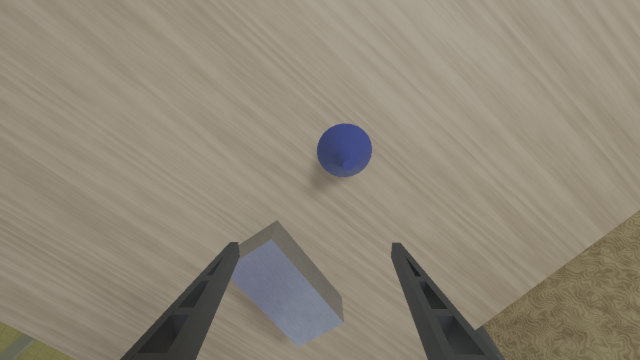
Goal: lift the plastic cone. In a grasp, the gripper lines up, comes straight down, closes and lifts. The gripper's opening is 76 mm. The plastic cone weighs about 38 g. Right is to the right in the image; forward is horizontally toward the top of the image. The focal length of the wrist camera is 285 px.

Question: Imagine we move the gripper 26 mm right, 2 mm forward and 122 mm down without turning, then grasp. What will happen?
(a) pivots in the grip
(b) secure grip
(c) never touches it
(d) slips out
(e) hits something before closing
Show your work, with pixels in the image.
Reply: Open fingertips: [304, 171] and [389, 171]
Their height above the table: 27 mm
Way in: clear.
The fingers overlap it by 14 mm from their tips.
They meet a corner or a slope.
That's too steep for friction to hold.
Answer: d
